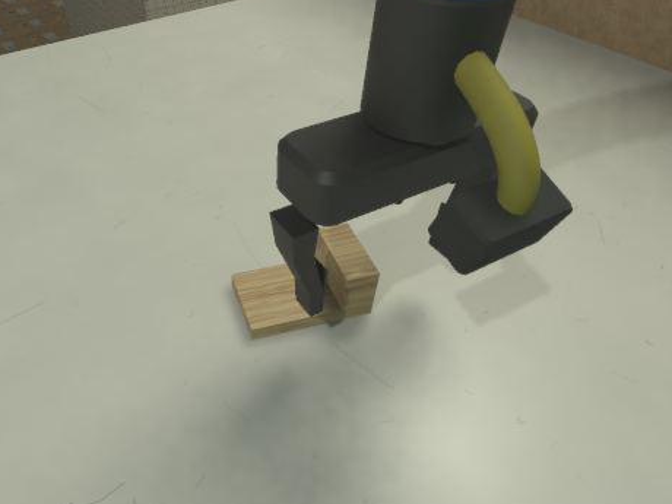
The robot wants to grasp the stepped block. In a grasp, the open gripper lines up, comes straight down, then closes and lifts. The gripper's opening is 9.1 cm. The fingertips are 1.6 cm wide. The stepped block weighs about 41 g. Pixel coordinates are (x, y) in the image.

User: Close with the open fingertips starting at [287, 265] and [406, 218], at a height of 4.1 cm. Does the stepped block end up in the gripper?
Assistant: No
